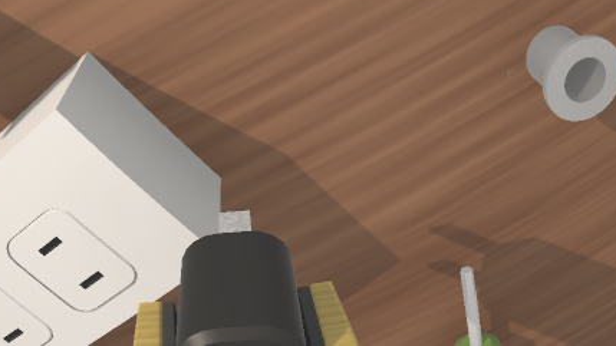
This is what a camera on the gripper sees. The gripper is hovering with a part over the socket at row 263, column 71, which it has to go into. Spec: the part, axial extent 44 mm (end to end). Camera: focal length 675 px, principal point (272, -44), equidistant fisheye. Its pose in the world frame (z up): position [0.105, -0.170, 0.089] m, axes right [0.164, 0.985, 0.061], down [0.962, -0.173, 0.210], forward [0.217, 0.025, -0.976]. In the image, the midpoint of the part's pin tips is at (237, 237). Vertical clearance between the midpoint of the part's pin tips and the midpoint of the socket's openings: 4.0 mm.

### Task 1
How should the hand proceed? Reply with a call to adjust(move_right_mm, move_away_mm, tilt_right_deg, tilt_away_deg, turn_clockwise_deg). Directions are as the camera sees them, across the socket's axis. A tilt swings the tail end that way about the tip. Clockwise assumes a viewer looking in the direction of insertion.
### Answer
adjust(-35.1, 18.6, 0, 1, -38)

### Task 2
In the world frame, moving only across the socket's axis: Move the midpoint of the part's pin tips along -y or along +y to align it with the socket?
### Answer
-y

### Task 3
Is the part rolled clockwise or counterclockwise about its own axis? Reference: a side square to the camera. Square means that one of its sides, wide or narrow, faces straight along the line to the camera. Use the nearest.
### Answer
counterclockwise

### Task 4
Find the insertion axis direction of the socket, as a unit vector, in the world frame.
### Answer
[0.00, 0.00, -1.00]

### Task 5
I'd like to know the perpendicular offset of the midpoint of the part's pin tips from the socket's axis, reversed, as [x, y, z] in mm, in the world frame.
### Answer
[4.6, -39.4, 0.0]
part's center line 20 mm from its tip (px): (240, 297)
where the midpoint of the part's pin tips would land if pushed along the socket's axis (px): (237, 227)
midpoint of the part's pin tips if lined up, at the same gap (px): (67, 274)
